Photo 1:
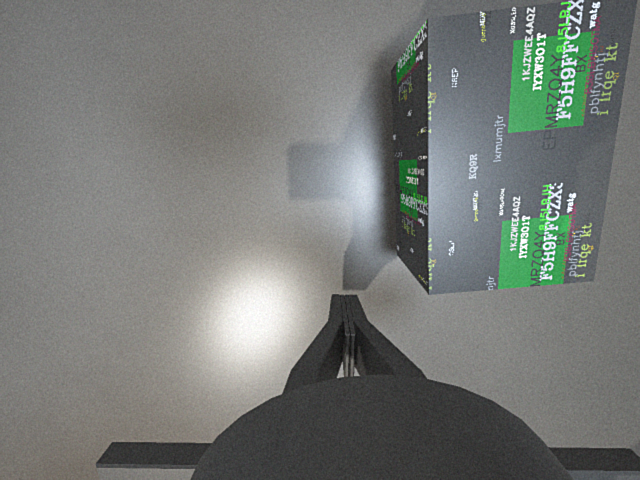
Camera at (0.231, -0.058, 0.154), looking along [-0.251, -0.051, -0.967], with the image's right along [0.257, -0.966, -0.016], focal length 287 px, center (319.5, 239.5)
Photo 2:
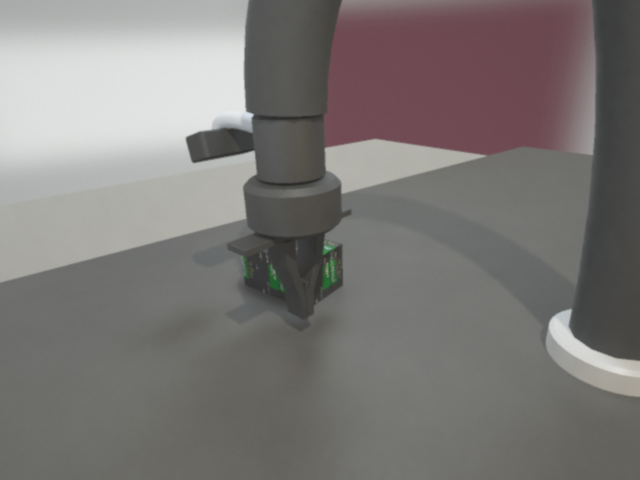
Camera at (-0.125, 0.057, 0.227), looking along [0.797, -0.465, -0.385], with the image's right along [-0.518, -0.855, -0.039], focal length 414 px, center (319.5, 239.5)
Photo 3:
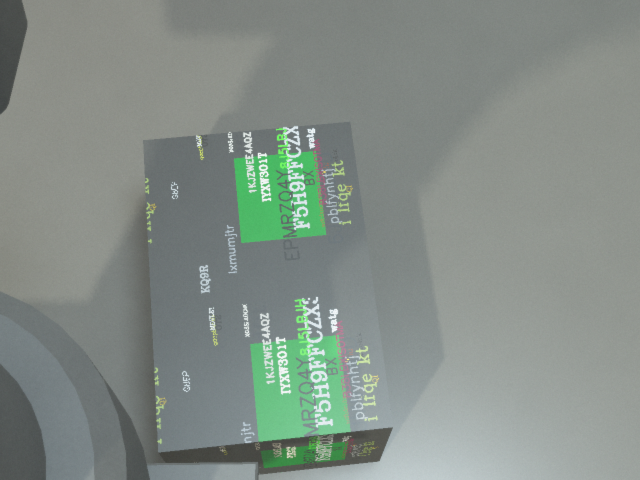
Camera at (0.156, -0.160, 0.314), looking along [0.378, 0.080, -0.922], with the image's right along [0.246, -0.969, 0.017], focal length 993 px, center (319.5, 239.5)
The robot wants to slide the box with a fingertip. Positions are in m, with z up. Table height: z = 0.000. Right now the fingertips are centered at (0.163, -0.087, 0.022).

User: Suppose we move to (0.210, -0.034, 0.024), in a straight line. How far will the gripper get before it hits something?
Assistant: All the way
